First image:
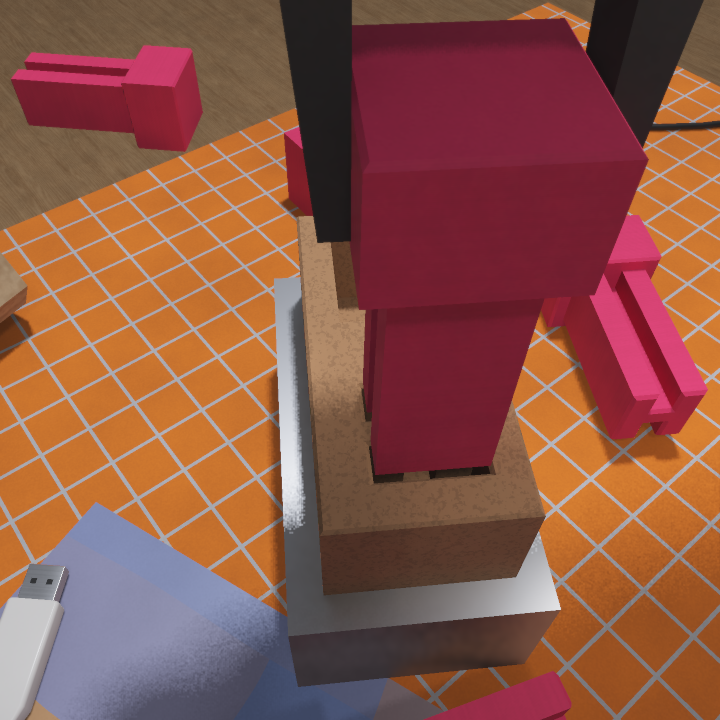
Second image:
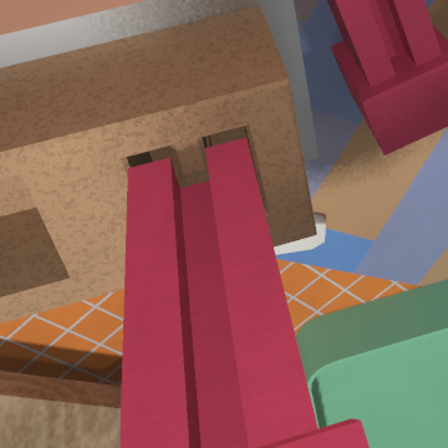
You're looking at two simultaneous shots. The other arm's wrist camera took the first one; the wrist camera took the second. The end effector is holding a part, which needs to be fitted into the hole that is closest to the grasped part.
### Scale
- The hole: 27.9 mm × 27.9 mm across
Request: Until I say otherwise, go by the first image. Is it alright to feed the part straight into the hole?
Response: Yes. It's lined up and straight, so guide it straight in.
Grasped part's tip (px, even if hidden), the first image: (423, 424)
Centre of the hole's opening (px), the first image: (423, 427)
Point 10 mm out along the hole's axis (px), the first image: (427, 403)
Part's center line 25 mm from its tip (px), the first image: (433, 360)
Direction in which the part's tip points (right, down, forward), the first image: [-0.02, 0.62, 0.79]
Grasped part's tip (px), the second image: (200, 192)
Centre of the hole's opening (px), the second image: (199, 188)
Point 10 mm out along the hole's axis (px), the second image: (203, 221)
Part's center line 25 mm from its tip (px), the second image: (211, 287)
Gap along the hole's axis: 1 mm
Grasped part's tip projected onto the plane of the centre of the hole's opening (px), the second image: (199, 188)
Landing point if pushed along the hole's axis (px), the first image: (423, 427)
